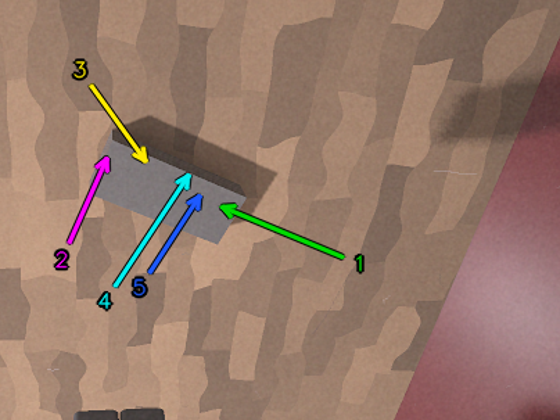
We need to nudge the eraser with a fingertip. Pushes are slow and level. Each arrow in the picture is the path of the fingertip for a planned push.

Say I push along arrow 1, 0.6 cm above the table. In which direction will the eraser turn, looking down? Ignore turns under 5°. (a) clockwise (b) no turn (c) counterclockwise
b
